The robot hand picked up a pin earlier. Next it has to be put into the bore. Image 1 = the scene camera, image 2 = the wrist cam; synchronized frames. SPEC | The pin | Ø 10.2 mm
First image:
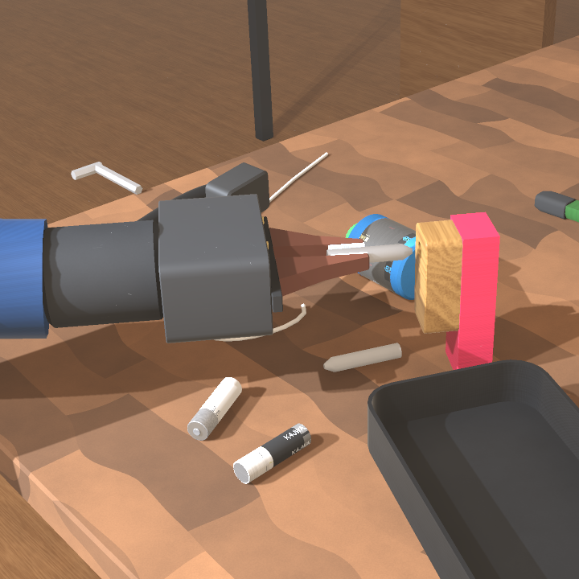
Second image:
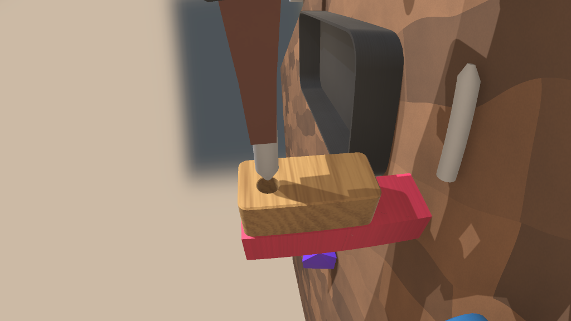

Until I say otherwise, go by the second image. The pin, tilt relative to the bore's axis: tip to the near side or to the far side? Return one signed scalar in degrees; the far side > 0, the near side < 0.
0
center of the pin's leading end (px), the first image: (412, 250)
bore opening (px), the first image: (419, 250)
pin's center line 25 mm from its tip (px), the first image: (372, 254)
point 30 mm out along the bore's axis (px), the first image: (372, 254)
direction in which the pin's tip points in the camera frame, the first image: [0.99, -0.09, 0.07]
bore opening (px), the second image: (268, 184)
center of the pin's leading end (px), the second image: (267, 177)
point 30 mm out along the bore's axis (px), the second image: (264, 132)
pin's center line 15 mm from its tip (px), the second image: (265, 152)
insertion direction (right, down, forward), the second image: [0.01, 0.73, 0.68]
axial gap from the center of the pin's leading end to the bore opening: 5 mm
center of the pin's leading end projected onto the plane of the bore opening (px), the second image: (268, 184)
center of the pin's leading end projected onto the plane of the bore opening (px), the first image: (419, 250)
